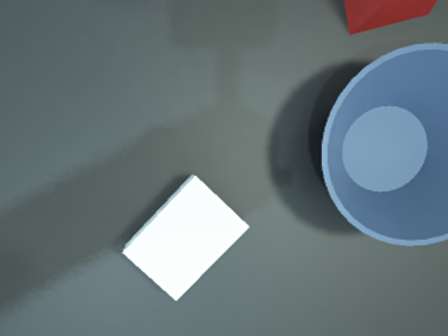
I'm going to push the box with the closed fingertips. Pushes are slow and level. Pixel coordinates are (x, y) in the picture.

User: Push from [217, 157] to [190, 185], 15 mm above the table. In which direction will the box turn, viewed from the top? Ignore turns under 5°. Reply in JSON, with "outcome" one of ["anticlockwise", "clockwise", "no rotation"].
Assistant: {"outcome": "anticlockwise"}
